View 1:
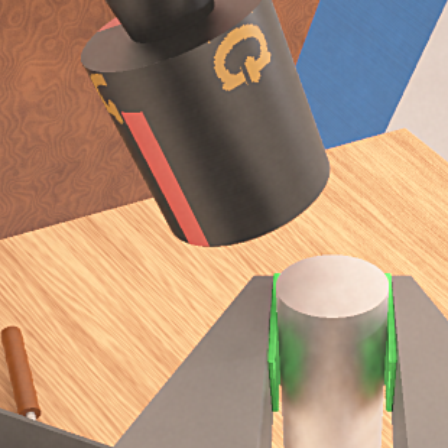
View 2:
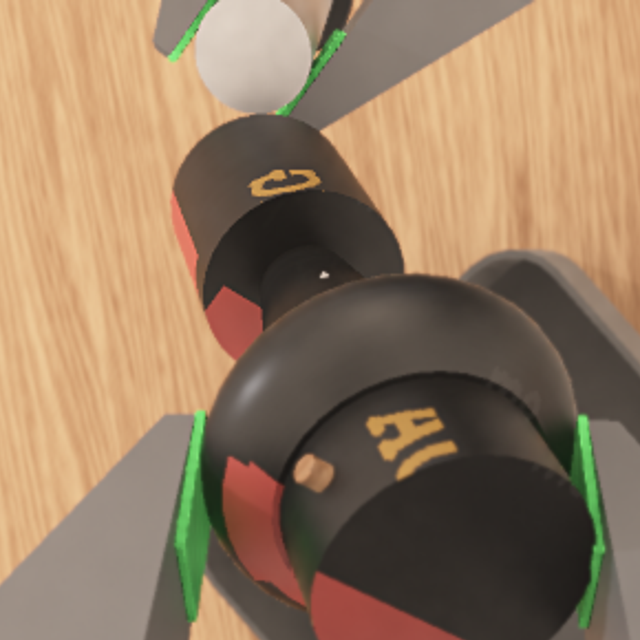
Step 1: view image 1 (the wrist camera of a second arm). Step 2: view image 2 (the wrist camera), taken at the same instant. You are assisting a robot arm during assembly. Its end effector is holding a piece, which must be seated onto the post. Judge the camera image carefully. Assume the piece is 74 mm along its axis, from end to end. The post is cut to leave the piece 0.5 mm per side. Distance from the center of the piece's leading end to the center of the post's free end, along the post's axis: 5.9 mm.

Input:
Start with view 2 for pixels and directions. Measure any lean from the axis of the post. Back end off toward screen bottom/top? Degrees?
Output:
Toward screen bottom, 7.1°

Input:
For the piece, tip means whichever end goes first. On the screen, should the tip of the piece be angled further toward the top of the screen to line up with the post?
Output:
No

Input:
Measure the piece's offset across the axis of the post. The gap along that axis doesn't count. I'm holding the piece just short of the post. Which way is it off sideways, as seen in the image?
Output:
Right.

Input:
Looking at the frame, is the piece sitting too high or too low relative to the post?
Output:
Too low

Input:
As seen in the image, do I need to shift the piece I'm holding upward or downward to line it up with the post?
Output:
upward

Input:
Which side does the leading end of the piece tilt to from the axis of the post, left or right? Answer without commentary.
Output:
Left
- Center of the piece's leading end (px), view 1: (249, 193)
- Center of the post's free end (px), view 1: (332, 284)
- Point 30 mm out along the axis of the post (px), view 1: (332, 32)
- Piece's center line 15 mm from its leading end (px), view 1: (202, 88)
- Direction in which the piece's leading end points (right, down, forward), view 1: [0.30, 0.70, 0.65]
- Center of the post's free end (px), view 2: (253, 54)
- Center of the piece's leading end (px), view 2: (262, 204)
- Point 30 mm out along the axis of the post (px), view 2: (222, 109)
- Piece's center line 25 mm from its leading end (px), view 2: (309, 296)
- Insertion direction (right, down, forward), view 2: [0.00, -0.50, 0.87]
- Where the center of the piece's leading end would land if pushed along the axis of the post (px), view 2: (266, 190)
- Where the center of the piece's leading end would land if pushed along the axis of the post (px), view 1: (251, 234)

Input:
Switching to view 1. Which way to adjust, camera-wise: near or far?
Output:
Near.

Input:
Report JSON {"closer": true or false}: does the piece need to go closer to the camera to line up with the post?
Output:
{"closer": true}

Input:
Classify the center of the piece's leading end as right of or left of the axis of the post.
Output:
Left

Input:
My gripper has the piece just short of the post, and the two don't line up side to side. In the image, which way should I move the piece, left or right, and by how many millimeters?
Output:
Right, 9.9 mm
